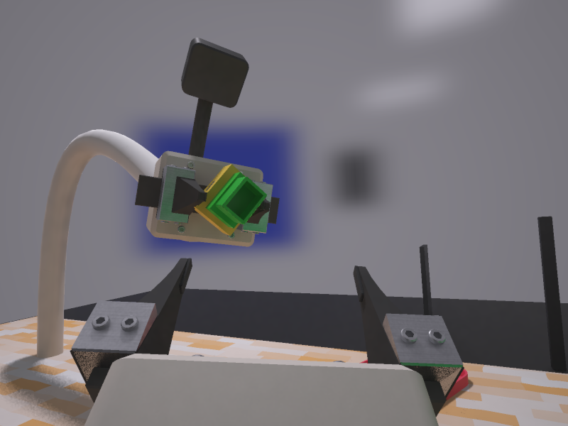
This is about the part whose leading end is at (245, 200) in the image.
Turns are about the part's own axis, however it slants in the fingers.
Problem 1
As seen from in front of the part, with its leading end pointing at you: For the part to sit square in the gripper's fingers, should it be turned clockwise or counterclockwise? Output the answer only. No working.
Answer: Counterclockwise

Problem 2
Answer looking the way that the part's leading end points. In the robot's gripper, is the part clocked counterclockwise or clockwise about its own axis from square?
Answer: Counterclockwise
